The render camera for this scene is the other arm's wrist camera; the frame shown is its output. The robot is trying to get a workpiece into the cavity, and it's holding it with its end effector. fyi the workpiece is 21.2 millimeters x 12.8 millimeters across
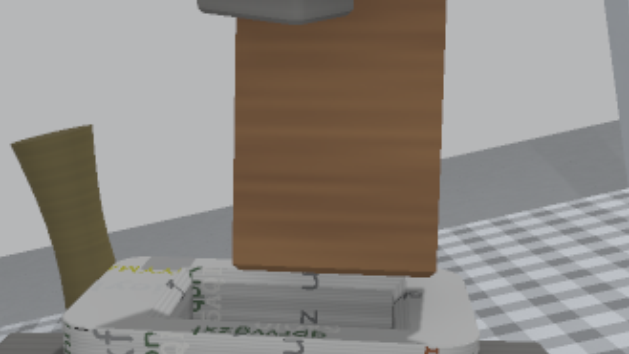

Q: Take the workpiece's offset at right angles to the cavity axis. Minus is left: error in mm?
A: 5.7 mm
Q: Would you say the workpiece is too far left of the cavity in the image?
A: No
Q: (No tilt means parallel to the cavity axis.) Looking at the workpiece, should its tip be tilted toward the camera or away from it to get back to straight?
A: away
